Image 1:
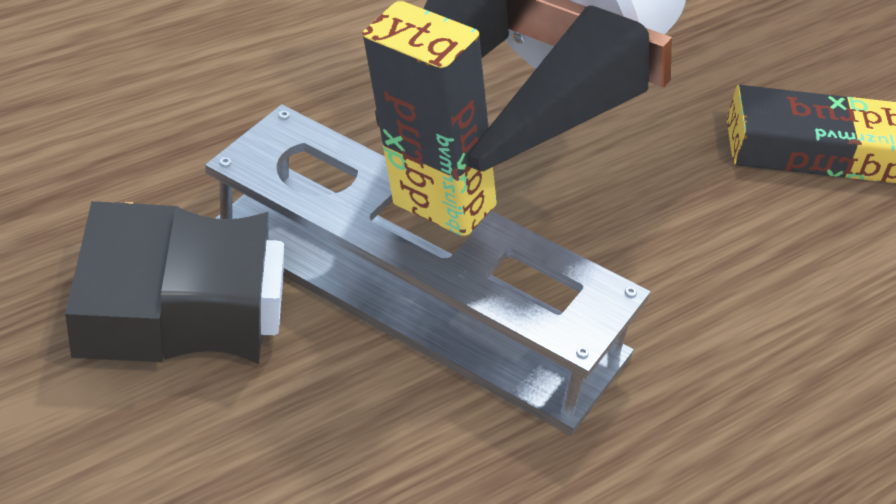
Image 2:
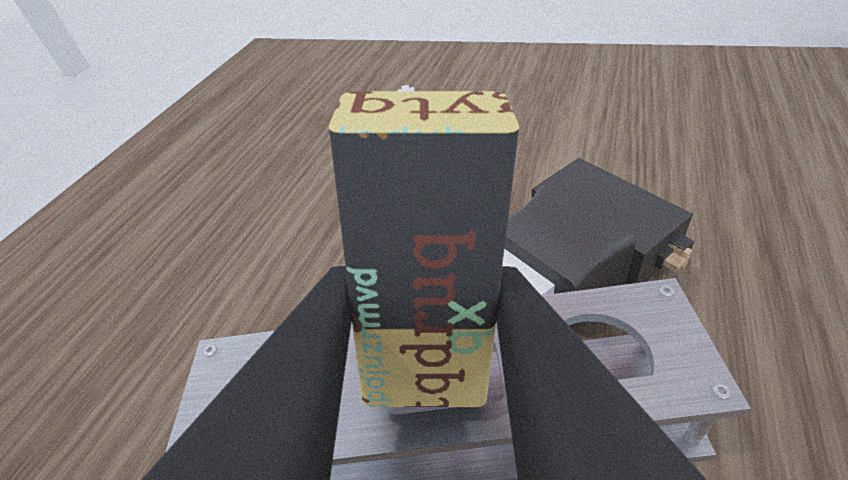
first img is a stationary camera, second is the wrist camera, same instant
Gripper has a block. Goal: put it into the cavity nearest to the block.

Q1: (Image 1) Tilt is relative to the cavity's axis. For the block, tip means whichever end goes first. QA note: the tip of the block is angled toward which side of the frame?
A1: Right
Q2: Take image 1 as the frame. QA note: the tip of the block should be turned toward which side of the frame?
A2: Left
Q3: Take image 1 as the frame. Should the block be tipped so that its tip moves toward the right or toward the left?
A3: Its tip should move toward the left.
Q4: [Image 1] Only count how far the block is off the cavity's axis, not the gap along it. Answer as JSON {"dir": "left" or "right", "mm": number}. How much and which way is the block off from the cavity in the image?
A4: {"dir": "right", "mm": 7.2}
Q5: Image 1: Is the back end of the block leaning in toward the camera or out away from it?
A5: toward
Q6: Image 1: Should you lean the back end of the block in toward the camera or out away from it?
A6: away
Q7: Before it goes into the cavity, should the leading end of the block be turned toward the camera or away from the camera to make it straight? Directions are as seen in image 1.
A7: toward
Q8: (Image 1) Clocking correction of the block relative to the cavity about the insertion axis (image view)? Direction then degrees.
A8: CCW 3 deg
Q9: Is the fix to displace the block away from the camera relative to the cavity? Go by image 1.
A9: No
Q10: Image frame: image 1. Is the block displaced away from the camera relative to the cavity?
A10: Yes
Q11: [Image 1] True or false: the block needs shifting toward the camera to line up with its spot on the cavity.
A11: True
